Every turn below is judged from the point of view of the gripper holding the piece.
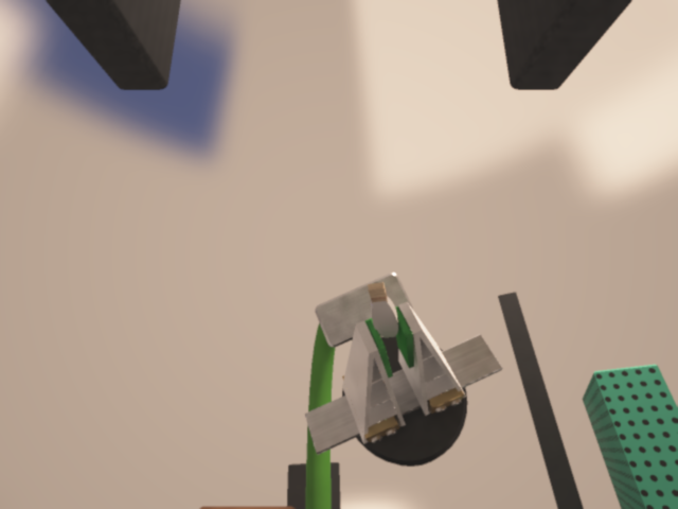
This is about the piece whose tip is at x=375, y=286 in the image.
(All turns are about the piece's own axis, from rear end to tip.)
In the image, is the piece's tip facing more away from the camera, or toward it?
Toward

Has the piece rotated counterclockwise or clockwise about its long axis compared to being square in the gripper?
Counterclockwise
